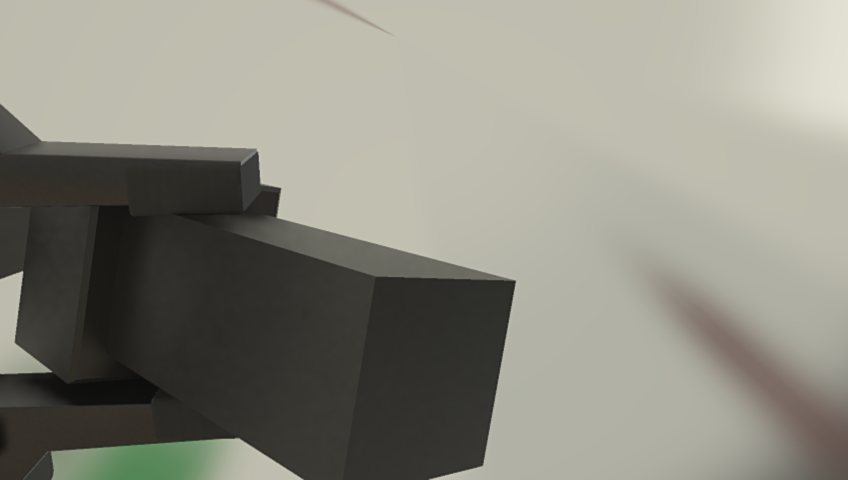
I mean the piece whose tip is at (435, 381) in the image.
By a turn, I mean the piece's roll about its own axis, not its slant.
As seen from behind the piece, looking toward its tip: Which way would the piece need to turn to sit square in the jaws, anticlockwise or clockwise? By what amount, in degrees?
14.3° clockwise

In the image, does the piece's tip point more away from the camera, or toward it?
toward

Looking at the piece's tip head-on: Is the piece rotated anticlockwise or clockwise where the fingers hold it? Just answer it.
clockwise

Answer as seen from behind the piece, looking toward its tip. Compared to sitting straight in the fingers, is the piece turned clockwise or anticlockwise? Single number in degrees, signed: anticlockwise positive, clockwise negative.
14.3

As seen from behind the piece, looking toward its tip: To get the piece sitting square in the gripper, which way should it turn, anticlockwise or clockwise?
clockwise
